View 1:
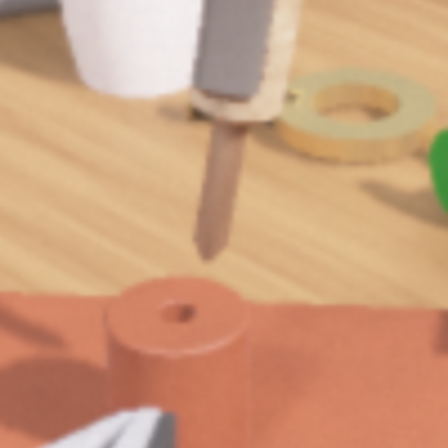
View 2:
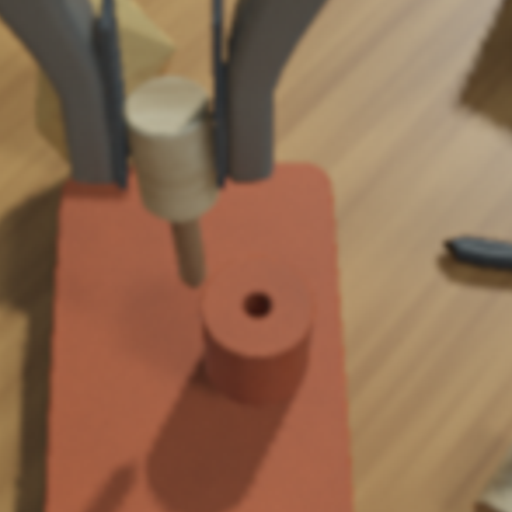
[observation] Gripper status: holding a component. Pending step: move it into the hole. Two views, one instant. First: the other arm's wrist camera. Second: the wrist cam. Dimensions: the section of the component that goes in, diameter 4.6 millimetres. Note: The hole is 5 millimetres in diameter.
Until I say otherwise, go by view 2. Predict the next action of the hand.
Swing the component's rear end 3° to the right and 10° toward the viewer, pivoting on its bottom. Move the component 10.0 mm to the right and 3.1 mm toward the viewer. Then slide it straight in.
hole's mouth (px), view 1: (176, 312)
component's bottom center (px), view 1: (207, 259)
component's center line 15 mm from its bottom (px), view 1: (224, 158)
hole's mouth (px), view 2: (257, 305)
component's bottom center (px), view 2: (194, 285)
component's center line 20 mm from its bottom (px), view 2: (182, 204)
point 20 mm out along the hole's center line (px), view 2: (258, 244)
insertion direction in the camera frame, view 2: [0.00, 0.44, 0.90]
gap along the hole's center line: 2.0 mm
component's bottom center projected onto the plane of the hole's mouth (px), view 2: (195, 290)
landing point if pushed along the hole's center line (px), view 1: (207, 272)
